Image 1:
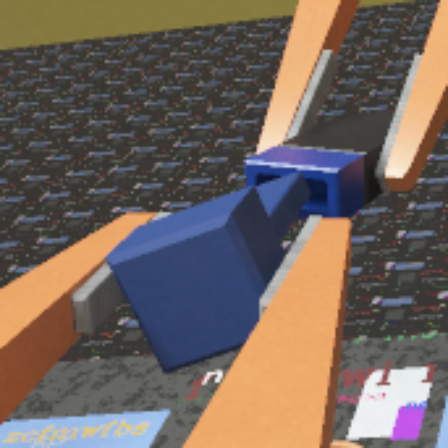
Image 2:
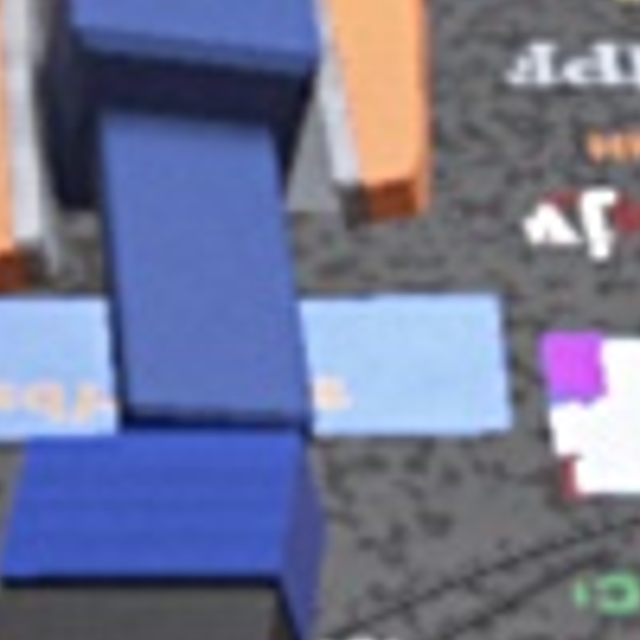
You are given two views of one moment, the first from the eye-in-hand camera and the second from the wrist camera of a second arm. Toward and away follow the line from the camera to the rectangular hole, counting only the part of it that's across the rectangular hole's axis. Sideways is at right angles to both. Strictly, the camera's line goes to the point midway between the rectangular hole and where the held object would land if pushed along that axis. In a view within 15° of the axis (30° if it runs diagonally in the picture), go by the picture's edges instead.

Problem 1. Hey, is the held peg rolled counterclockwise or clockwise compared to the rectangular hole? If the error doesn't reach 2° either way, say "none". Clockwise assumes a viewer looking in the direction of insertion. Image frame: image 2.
Counterclockwise
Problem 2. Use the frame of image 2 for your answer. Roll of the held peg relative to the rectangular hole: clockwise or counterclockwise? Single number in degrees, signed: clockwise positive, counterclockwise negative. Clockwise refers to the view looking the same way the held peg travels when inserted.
-22
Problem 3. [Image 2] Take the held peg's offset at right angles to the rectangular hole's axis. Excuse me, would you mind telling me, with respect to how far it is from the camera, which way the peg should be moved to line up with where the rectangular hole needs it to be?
Farther from the camera
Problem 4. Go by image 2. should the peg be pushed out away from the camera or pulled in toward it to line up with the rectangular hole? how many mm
pushed out away from the camera, 0.8 mm
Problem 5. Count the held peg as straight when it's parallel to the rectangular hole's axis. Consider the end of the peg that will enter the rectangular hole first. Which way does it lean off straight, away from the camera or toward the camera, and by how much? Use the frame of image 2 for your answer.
Toward the camera, 6°
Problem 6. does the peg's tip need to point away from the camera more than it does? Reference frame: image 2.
yes
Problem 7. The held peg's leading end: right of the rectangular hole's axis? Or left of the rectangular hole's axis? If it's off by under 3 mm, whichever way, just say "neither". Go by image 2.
neither
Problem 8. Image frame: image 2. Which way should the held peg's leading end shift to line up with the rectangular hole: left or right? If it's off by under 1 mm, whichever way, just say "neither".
Left
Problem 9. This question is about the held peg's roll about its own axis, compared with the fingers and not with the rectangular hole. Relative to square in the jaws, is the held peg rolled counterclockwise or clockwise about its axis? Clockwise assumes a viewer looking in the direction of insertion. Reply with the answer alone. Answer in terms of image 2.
Counterclockwise
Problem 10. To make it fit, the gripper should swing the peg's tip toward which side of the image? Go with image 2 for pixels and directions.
Left
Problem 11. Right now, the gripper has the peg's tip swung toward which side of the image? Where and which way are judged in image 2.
Right
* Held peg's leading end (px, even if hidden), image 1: (272, 194)
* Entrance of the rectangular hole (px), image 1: (291, 192)
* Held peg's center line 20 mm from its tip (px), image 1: (239, 239)
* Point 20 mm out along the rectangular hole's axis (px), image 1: (227, 230)
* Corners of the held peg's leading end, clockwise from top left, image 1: (237, 195), (299, 173), (308, 192), (246, 214)
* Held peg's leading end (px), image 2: (218, 438)
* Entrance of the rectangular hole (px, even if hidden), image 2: (183, 474)
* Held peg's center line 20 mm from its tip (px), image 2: (191, 215)
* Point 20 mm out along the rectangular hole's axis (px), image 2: (230, 234)
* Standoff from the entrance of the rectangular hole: 2.6 mm
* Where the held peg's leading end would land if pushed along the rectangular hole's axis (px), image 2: (212, 472)
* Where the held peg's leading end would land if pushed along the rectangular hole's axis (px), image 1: (280, 189)
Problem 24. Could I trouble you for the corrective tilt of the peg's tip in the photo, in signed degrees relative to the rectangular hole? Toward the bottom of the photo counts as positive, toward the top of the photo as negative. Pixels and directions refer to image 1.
+9°
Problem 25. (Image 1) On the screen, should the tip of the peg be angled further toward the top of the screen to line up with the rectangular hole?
No
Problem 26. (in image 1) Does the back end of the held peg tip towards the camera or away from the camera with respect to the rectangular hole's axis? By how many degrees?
11° towards
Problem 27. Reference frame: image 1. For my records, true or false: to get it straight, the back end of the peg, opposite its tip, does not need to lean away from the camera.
False
